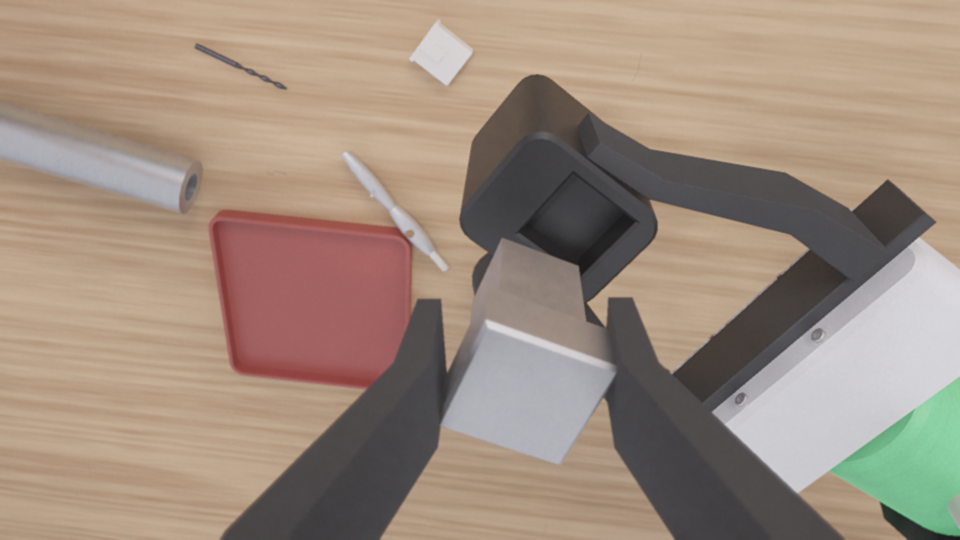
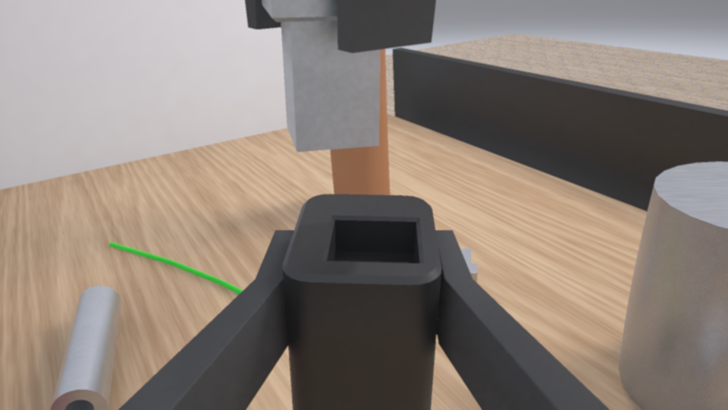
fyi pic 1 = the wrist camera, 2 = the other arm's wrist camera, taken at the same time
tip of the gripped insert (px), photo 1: [524, 284]
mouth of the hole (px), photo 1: [577, 228]
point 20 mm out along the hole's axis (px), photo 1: [582, 262]
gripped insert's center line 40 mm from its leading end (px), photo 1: [525, 379]
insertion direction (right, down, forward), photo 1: [0.05, -0.50, 0.86]
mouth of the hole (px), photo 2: [374, 237]
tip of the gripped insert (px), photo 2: [330, 135]
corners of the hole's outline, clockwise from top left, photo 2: [334, 216], [416, 218], [420, 261], [326, 259]
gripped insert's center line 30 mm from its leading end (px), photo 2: [328, 21]
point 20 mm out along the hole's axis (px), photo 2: [375, 170]
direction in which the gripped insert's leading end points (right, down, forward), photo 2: [0.00, 0.90, 0.43]
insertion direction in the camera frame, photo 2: [0.00, 0.90, 0.43]
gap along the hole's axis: 26 mm
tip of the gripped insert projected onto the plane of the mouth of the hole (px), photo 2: [332, 220]
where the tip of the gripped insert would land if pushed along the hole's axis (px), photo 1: [523, 239]

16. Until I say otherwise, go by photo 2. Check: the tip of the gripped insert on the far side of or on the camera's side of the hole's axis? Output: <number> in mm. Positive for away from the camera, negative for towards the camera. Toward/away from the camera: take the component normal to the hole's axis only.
11

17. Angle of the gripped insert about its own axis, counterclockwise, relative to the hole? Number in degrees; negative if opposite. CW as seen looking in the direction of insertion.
16

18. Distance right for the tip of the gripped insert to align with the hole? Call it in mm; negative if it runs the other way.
12

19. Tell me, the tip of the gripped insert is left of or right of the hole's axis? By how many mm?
left, 12 mm

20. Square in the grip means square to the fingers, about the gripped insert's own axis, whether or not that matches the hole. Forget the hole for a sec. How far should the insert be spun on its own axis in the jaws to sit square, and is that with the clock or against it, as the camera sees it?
24 degrees against the clock

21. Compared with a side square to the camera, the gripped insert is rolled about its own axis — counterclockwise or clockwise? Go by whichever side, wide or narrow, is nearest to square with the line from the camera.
counterclockwise

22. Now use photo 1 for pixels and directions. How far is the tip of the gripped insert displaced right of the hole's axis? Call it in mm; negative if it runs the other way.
-16

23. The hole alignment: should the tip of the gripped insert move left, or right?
right
